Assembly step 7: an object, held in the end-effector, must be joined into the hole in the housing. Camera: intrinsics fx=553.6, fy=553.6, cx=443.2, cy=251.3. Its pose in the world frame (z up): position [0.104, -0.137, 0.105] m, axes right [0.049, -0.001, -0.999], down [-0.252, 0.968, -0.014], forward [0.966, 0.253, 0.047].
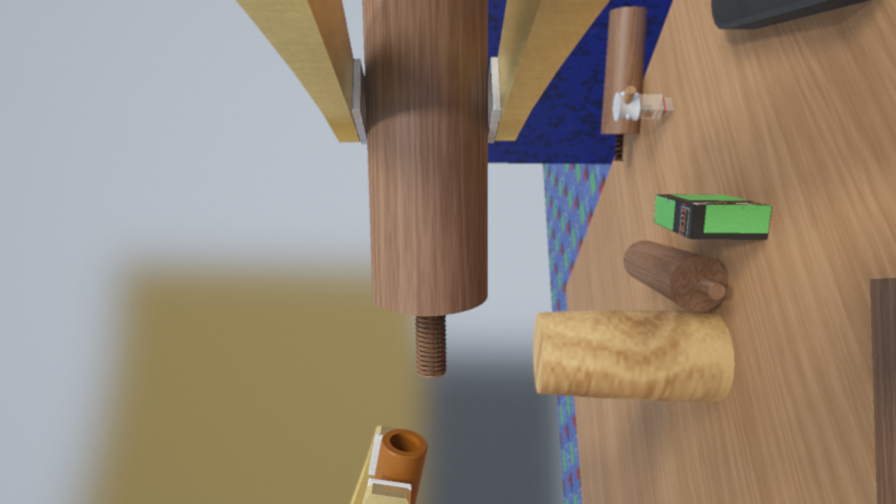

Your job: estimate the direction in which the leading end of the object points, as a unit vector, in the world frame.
[0.01, 1.00, -0.01]

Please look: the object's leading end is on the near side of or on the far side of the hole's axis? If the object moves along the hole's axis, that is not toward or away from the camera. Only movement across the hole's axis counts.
Near side

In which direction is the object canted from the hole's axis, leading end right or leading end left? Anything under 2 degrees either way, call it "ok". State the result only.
Right

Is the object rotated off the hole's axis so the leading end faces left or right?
Right

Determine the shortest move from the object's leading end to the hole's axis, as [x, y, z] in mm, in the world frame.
[14.9, -0.6, 3.1]

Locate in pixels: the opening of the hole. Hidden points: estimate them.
x=404, y=442

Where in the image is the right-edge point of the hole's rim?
x=419, y=445

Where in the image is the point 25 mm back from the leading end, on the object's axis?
x=429, y=279

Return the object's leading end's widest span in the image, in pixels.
29

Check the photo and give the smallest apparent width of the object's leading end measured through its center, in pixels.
14

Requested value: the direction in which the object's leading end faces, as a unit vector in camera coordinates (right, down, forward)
[0.01, 0.97, 0.26]

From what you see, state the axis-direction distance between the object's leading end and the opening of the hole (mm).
32.2

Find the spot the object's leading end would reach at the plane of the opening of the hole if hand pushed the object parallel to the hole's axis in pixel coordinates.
x=409, y=476

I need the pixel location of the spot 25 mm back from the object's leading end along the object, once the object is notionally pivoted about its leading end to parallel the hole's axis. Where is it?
x=450, y=281

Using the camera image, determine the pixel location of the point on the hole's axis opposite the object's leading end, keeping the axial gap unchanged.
x=424, y=345

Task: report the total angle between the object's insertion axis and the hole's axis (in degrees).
12

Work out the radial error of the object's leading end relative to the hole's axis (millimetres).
15.2
